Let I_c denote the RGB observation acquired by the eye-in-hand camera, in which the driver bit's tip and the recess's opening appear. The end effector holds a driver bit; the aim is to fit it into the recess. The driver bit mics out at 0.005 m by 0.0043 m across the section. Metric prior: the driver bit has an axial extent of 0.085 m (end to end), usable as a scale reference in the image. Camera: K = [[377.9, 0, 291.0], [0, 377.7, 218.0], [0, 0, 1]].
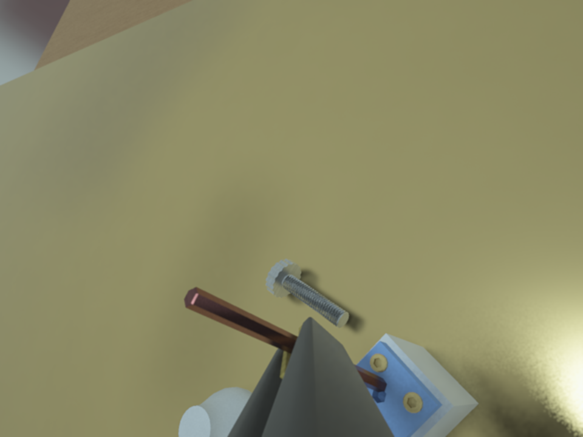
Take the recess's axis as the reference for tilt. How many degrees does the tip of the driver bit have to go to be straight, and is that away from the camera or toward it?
9°, away from the camera

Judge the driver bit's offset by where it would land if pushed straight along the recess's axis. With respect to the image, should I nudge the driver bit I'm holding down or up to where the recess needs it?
down

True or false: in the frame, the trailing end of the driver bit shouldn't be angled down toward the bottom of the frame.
False

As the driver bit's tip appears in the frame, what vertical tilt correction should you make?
Tip tilted up

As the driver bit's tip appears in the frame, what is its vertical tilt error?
Tip tilted down

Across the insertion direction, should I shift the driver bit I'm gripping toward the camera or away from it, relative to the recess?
I should shift it away from the camera.
